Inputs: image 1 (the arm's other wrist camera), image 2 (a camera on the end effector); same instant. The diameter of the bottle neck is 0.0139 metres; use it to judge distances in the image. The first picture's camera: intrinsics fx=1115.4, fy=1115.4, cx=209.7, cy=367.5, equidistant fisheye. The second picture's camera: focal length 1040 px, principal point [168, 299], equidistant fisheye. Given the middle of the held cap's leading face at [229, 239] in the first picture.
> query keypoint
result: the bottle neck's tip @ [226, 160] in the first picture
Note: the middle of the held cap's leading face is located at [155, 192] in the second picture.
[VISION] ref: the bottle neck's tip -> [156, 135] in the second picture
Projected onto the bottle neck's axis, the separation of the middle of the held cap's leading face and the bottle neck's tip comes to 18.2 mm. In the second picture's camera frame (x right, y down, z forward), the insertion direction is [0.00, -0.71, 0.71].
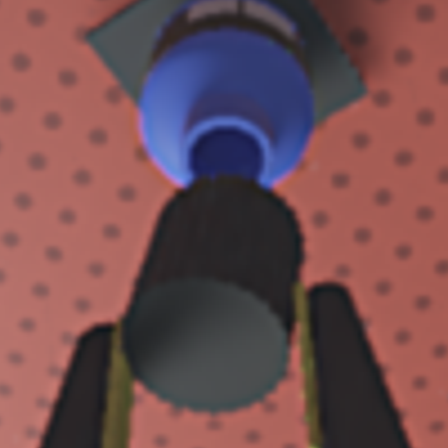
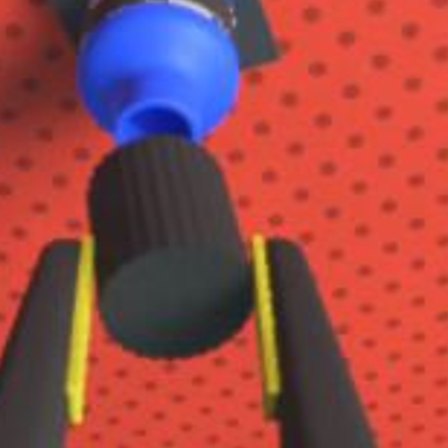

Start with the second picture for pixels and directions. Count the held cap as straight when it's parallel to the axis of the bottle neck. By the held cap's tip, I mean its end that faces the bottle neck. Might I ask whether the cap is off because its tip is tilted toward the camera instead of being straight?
No
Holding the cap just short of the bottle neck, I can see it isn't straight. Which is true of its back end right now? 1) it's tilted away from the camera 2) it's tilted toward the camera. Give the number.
2
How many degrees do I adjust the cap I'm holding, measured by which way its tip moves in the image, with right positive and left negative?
7°
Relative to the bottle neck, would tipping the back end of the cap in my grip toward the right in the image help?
No
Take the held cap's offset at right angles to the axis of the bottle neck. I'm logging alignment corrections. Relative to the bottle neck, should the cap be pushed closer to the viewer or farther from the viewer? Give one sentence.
It should be pushed farther from the viewer.
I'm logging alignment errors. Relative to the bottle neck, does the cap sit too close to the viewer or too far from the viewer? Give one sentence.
It sits too close to the viewer.
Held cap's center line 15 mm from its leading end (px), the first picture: [214, 305]
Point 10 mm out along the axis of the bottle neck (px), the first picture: [225, 190]
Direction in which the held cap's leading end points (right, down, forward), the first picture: [0.14, -0.62, 0.77]
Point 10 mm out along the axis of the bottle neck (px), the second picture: [156, 174]
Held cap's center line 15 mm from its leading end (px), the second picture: [169, 260]
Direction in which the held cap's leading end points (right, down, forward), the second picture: [-0.13, -0.68, 0.73]
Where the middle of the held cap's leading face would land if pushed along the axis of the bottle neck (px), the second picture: [157, 119]
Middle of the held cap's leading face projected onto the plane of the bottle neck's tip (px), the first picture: [230, 180]
